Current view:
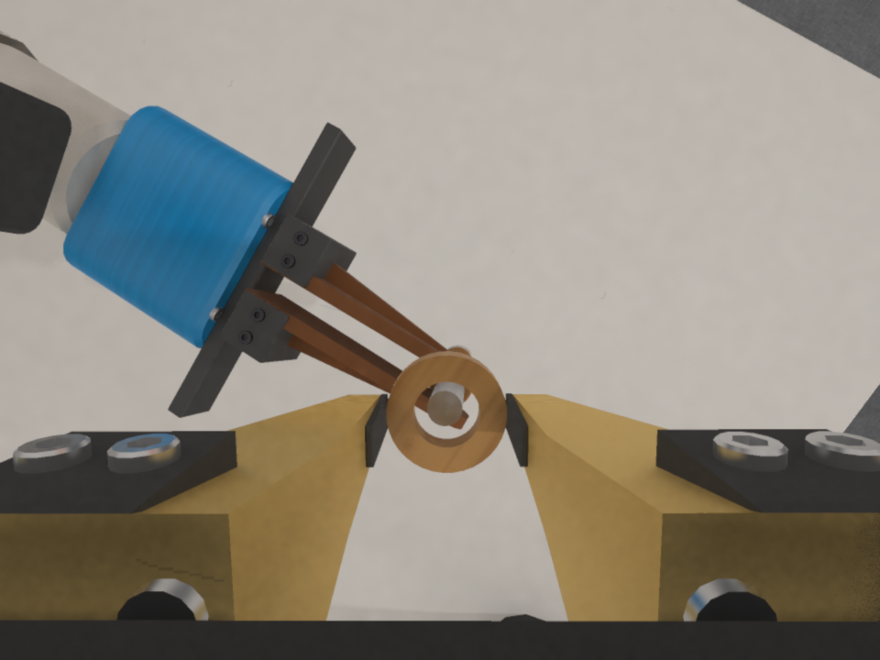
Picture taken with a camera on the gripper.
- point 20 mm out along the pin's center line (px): [439, 427]

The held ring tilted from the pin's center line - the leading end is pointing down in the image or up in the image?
up

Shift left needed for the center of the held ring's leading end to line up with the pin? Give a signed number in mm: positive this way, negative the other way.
+1.0
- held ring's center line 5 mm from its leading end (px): [446, 413]
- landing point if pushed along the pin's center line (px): [448, 400]
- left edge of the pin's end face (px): [427, 408]
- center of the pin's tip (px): [444, 408]
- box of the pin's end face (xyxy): [427, 390, 462, 426]
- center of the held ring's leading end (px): [446, 407]

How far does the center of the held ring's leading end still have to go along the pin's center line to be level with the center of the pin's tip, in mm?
Can't tell exactly from nearly end-on: roughly 1 to 15 mm. A look from the side would help.
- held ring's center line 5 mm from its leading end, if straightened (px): [445, 412]
